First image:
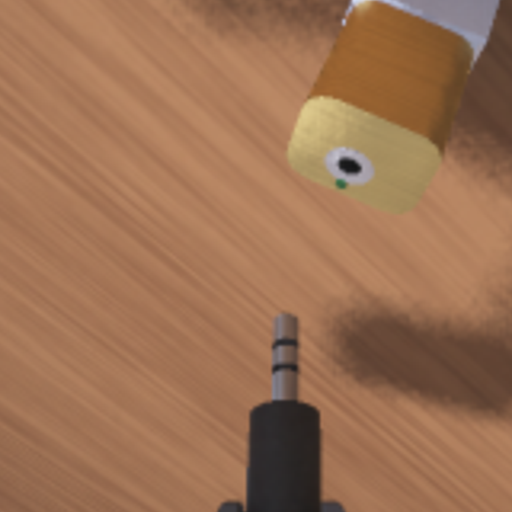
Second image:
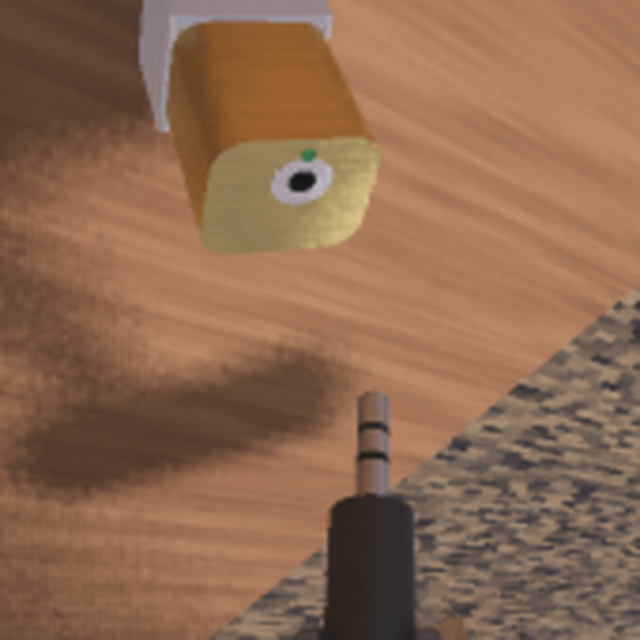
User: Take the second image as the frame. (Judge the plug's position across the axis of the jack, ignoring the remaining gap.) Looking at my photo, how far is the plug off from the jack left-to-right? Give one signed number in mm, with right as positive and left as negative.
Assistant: -1.3 mm
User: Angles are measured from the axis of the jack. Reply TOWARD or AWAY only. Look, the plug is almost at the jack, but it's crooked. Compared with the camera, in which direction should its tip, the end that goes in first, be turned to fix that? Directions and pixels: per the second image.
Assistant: TOWARD
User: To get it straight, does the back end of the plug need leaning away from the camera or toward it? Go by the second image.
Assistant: Away from the camera
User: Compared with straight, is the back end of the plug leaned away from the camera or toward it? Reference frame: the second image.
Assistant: Toward the camera
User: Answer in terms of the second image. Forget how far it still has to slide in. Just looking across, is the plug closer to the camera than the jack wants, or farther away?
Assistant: farther away
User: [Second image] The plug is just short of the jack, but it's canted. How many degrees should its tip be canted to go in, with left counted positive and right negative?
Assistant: +18.6°
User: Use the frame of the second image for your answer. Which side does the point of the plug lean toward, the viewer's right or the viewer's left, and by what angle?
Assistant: The viewer's right, 18.6°
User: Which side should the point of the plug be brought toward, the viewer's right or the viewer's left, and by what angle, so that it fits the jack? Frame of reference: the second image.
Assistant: The viewer's left, 18.6°
